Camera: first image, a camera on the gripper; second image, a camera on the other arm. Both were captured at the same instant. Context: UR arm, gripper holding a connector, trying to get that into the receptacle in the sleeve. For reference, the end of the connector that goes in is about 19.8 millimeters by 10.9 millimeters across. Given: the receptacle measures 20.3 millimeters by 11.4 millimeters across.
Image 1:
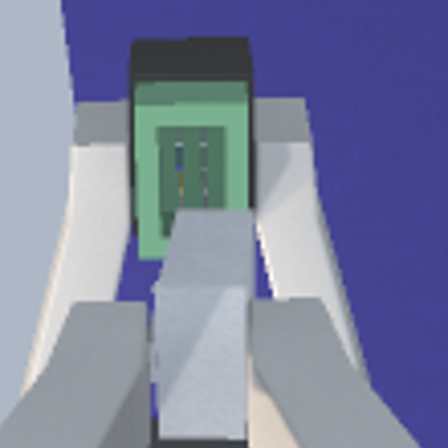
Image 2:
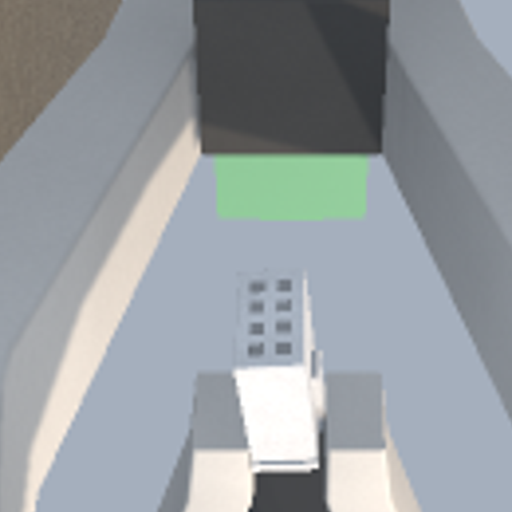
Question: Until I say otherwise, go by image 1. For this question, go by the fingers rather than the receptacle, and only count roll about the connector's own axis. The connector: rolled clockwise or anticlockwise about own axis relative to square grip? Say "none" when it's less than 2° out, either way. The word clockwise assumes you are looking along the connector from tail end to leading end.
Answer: none

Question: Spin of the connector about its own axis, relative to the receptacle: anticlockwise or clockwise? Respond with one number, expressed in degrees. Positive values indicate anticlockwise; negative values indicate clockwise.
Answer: 0

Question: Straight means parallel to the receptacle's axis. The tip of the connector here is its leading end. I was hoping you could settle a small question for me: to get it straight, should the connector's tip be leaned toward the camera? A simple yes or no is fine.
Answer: Yes

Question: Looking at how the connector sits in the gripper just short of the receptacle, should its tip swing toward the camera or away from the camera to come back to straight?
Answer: Its tip should swing 2° toward the camera.

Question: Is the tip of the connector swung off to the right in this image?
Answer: Yes.

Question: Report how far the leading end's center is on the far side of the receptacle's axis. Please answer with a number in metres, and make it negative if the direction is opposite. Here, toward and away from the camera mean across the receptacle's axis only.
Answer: -0.0003
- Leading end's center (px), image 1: [216, 273]
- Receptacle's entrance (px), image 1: [192, 182]
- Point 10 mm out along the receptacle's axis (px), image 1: [192, 205]
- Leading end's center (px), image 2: [270, 317]
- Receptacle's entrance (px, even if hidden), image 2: [291, 147]
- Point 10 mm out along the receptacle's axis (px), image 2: [291, 198]
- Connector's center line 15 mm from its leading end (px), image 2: [279, 372]
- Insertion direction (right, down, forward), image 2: [0.00, -0.81, -0.59]
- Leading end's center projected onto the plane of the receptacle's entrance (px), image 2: [267, 145]
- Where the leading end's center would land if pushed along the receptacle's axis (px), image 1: [212, 180]
